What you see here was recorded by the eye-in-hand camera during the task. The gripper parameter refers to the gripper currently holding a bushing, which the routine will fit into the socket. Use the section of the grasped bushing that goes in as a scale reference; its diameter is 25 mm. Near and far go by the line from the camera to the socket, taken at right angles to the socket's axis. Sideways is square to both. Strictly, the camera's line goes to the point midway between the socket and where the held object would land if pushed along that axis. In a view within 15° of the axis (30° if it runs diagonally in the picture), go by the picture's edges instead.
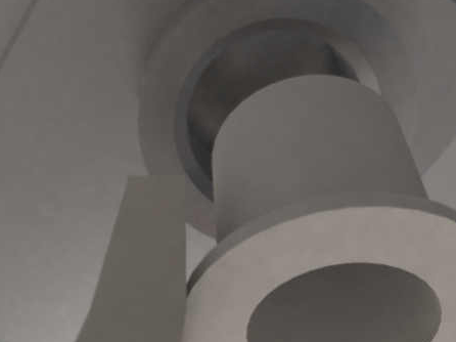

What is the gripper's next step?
Tilt the bushing's tail end 10° right and 14° toward the camera, pivoting on its leading end. Move the bushing 0.0014 m left and 0.0008 m toward the camera. Then guide it straight in.

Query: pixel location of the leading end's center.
(306, 157)

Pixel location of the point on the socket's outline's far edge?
(315, 198)

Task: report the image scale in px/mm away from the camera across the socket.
6.3

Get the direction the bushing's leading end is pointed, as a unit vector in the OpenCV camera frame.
[-0.02, -0.70, 0.72]

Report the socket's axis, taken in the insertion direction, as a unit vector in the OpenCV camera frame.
[-0.05, -0.45, 0.89]

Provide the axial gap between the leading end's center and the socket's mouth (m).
0.0135 m

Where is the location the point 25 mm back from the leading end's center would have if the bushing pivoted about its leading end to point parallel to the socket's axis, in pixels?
(352, 244)

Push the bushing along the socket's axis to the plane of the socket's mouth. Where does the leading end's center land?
(289, 126)
